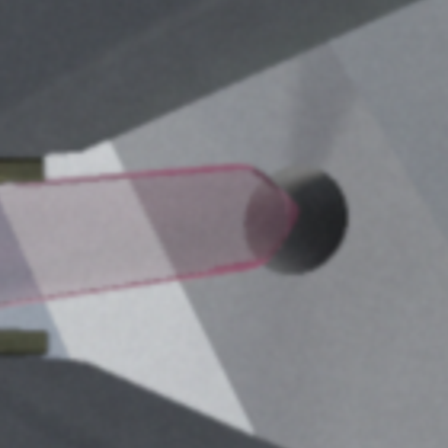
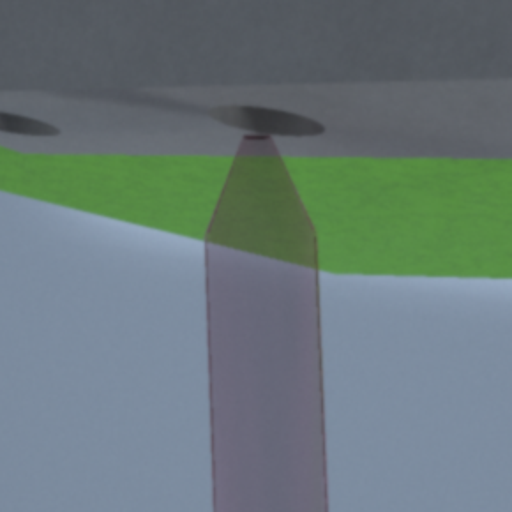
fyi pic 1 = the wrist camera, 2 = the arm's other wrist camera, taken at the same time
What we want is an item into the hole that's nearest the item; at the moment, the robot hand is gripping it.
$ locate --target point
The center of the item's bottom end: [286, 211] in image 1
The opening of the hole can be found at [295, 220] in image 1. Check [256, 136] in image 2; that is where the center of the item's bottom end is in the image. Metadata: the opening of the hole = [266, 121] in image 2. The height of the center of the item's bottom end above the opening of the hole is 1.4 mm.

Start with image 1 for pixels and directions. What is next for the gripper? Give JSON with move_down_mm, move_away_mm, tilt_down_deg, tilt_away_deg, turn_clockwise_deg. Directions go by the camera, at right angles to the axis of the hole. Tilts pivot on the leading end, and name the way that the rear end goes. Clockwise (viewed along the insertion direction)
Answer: {"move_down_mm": 0.6, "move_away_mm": -0.2, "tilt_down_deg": -9, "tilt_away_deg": 4, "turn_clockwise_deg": 0}
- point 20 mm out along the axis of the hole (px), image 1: [164, 193]
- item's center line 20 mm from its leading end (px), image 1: [162, 226]
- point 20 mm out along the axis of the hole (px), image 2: [233, 353]
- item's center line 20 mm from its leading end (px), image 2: [265, 370]
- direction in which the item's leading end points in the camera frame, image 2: [-0.04, -0.99, 0.10]
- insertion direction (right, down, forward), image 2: [0.14, -0.99, 0.06]
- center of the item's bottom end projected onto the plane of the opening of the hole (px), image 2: [259, 120]
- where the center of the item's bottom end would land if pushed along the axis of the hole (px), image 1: [294, 213]

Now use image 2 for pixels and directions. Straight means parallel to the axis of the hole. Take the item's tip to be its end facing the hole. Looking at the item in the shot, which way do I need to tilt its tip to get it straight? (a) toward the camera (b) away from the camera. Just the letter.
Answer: a

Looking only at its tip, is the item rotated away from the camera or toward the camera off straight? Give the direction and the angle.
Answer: Away from the camera, 3°
